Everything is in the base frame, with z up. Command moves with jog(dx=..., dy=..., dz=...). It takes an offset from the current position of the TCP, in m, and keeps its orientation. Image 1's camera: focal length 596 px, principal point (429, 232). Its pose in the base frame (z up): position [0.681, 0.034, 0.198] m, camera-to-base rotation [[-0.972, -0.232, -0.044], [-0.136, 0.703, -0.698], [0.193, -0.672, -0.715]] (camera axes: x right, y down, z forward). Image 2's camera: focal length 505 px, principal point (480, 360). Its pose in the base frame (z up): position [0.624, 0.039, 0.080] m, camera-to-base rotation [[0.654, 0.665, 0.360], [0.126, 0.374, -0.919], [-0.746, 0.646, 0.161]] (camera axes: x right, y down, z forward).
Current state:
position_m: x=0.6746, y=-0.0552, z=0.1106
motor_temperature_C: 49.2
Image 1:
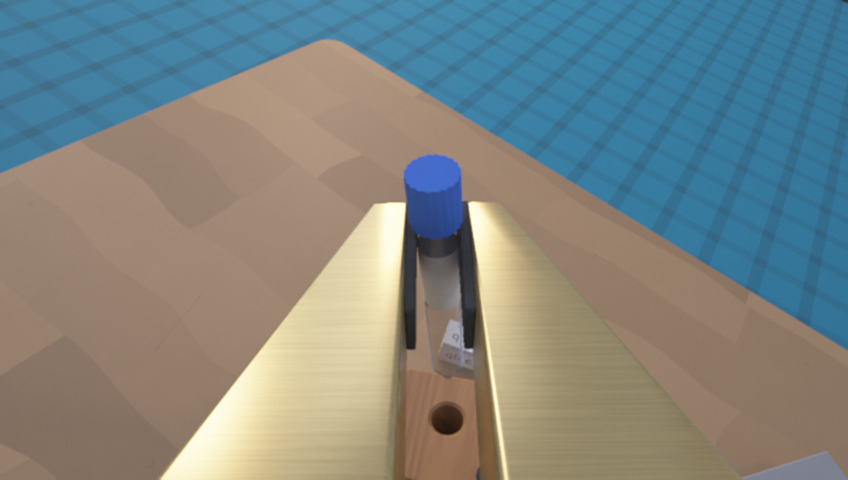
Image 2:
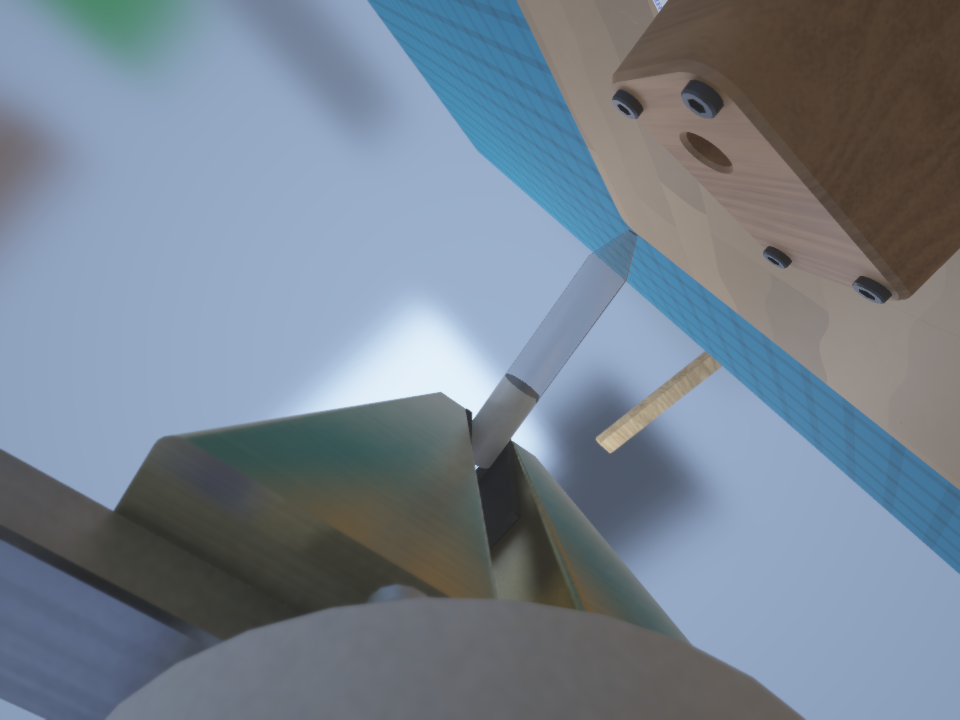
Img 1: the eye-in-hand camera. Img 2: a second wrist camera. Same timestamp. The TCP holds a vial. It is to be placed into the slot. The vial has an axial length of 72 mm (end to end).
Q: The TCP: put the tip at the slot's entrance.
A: jog(dx=-0.0038, dy=0.0036, dz=-0.0162)

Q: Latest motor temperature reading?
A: 49.2 C

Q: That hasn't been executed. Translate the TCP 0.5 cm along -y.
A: jog(dx=0.0000, dy=-0.0050, dz=0.0000)
